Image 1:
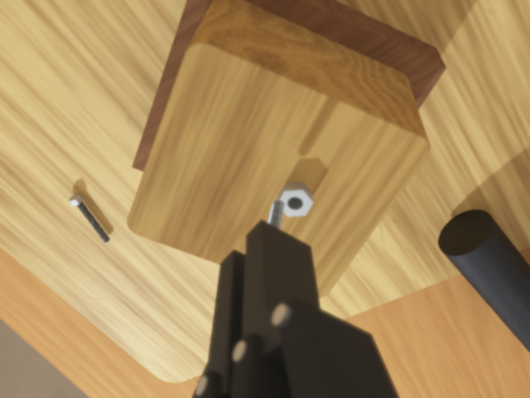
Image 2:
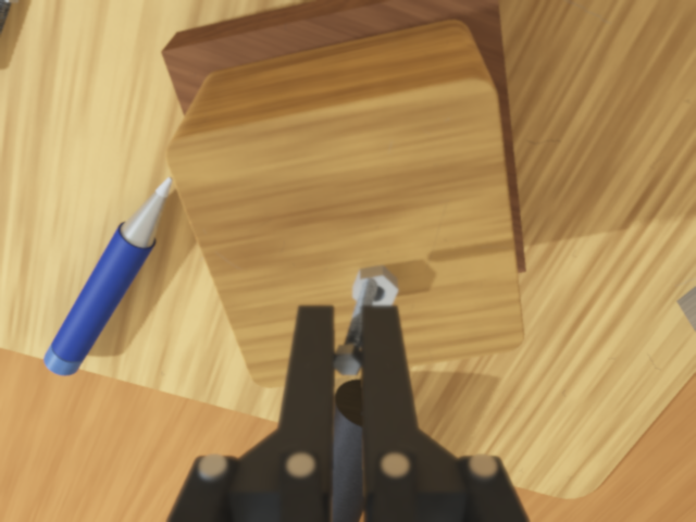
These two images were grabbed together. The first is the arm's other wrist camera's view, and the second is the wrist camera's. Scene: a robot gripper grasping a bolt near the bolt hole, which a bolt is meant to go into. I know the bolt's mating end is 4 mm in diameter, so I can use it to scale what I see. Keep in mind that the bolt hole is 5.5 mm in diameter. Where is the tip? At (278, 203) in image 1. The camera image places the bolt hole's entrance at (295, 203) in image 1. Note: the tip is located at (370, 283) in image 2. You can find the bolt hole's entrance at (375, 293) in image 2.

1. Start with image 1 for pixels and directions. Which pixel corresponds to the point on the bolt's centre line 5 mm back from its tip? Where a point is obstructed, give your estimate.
(276, 214)
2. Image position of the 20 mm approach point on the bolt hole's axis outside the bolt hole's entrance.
(293, 242)
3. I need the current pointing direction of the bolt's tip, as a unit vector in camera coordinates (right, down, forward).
[0.17, -0.69, 0.70]
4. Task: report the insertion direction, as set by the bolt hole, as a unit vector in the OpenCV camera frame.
[0.08, -0.58, 0.81]
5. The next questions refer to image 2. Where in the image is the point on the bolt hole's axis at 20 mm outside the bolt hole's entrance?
(376, 342)
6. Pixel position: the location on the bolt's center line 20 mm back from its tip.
(356, 332)
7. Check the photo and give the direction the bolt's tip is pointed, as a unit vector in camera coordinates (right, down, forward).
[0.19, -0.54, 0.82]
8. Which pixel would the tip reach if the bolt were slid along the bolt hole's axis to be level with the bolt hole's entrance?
(370, 276)
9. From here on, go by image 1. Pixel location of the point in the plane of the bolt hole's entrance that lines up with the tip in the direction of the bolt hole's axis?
(279, 197)
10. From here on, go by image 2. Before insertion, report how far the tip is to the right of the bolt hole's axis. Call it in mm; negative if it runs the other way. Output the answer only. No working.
-1.2
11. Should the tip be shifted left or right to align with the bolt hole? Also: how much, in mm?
1.2 mm right
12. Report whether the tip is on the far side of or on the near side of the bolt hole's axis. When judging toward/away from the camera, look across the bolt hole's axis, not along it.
near side
